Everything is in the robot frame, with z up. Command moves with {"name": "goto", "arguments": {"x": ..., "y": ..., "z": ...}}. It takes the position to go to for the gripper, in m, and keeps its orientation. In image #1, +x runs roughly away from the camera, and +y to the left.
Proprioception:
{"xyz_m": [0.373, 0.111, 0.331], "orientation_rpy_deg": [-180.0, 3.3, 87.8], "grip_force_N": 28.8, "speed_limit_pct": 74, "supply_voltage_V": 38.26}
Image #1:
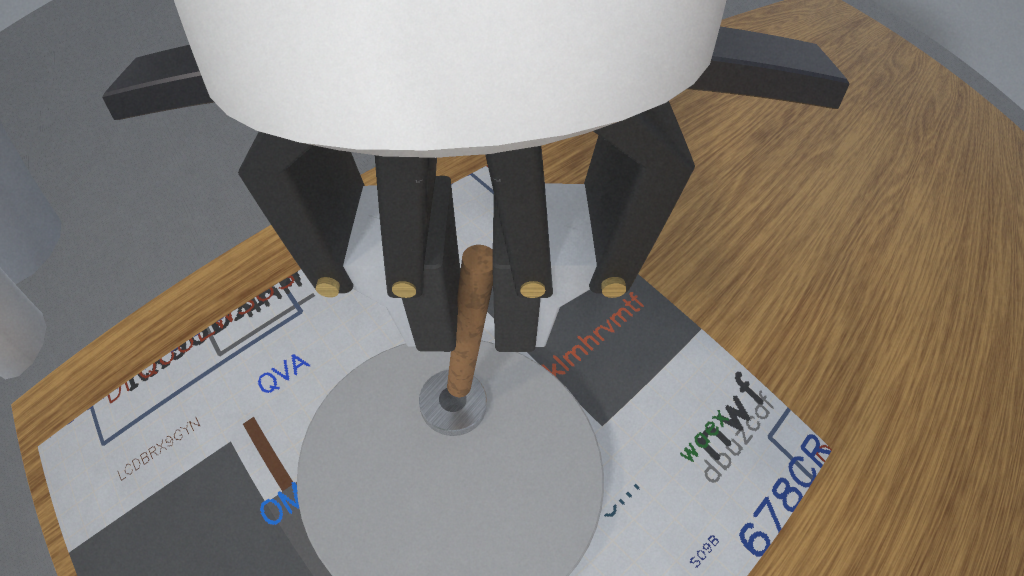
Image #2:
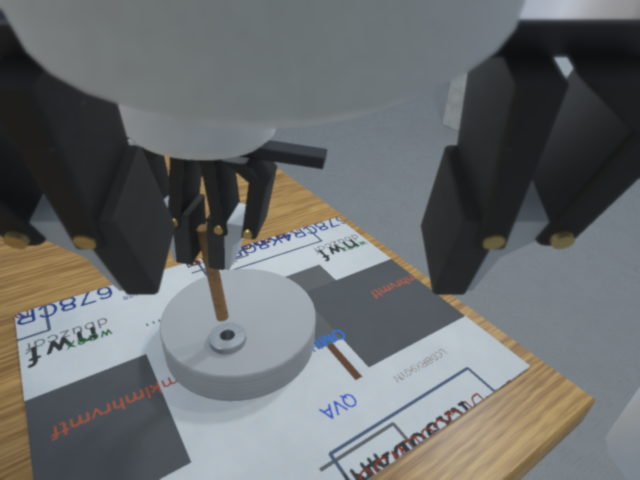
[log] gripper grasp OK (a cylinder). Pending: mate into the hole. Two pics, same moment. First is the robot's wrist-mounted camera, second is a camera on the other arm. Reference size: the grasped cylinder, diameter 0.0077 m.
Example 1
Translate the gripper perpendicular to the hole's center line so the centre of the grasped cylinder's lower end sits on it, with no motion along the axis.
{"name": "goto", "arguments": {"x": 0.374, "y": 0.113, "z": 0.331}}

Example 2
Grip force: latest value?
28.8 N
